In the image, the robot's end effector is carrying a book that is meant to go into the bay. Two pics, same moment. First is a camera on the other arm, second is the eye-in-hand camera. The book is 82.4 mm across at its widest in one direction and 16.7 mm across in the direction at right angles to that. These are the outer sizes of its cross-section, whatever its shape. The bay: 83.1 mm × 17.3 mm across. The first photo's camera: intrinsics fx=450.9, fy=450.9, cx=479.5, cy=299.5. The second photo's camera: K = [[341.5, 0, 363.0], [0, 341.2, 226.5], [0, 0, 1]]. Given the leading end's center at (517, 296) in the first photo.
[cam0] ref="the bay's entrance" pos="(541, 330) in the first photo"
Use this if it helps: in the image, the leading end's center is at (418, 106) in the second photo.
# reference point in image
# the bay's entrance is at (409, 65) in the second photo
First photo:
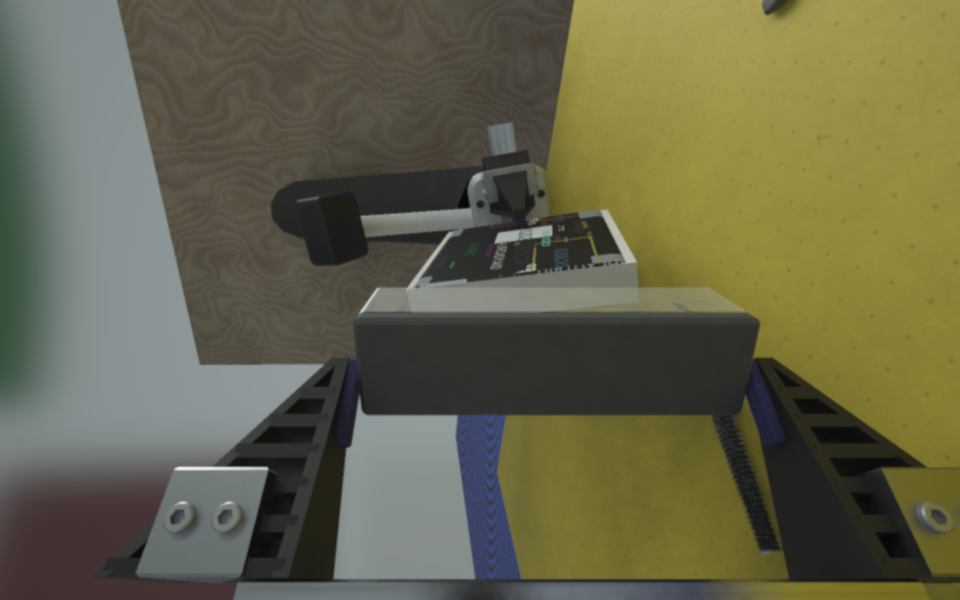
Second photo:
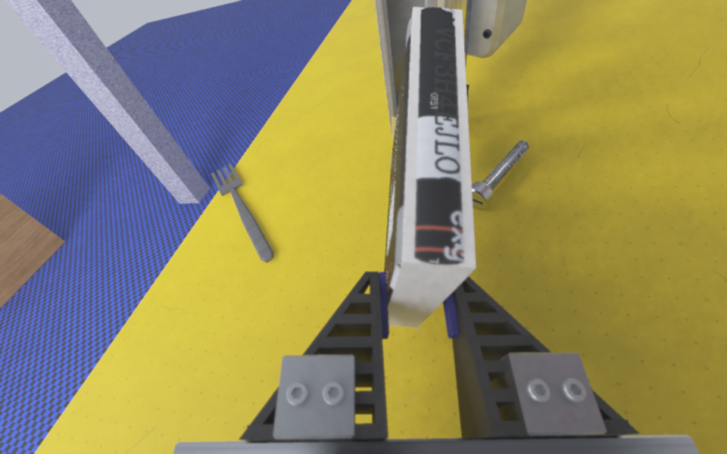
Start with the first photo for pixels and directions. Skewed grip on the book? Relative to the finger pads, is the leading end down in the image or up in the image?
down

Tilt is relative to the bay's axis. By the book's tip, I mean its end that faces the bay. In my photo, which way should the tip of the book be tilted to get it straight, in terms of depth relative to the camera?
Toward the camera

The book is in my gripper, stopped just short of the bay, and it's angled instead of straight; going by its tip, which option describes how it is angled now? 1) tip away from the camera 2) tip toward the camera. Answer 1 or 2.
1

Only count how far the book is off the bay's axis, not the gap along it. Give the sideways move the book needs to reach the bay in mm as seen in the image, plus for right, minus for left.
+4.3 mm

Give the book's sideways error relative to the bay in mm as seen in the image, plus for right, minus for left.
-4.3 mm

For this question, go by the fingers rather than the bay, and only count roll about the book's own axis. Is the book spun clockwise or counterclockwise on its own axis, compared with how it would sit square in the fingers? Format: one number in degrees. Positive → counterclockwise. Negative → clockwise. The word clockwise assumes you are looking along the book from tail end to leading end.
0

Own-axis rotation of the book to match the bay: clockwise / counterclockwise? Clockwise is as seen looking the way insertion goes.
counterclockwise

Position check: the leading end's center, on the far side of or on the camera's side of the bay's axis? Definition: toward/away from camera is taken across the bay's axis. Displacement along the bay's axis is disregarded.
far side

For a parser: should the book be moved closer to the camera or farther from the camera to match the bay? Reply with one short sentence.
It should be moved closer to the camera.

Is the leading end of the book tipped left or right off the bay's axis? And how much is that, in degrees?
left, 9°

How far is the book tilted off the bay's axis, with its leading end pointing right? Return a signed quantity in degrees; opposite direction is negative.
-9
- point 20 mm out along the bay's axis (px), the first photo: (533, 305)
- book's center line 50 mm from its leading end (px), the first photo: (523, 253)
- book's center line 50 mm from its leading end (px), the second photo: (415, 216)
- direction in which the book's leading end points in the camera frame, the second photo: [0.09, -0.91, 0.42]
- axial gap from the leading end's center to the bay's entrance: 36.0 mm
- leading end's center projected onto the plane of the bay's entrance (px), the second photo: (413, 56)
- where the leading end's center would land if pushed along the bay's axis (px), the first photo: (527, 337)

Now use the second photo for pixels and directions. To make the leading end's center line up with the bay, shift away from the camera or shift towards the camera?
away

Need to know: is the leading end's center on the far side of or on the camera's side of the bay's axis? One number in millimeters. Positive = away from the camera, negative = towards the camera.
-3.8
